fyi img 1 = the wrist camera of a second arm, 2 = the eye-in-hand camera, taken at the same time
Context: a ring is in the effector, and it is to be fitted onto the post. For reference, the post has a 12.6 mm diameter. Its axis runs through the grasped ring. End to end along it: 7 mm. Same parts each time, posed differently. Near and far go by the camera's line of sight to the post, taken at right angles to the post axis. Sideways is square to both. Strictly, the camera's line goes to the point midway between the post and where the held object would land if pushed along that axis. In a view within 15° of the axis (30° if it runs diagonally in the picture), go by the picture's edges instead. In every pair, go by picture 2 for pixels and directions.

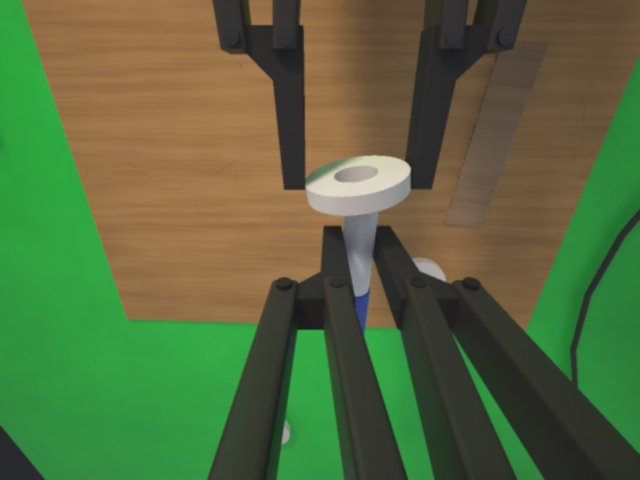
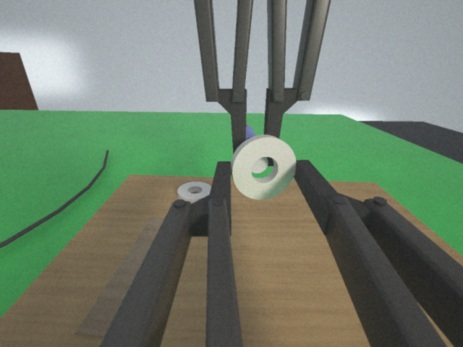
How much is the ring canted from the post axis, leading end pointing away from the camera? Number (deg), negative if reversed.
-4
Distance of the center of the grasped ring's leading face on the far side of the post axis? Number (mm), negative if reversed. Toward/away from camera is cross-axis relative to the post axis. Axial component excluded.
1.2
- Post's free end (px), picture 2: (257, 163)

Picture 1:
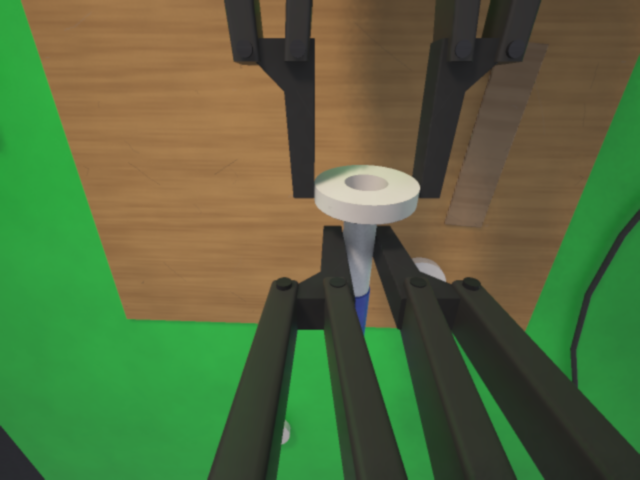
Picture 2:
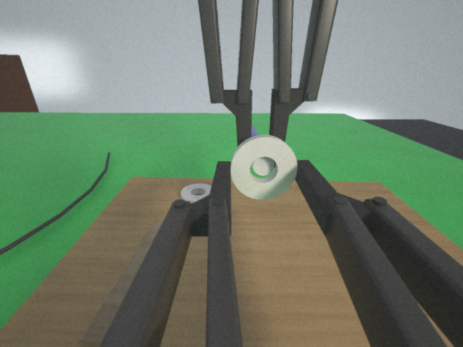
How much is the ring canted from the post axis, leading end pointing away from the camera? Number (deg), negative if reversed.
0
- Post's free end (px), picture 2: (263, 165)
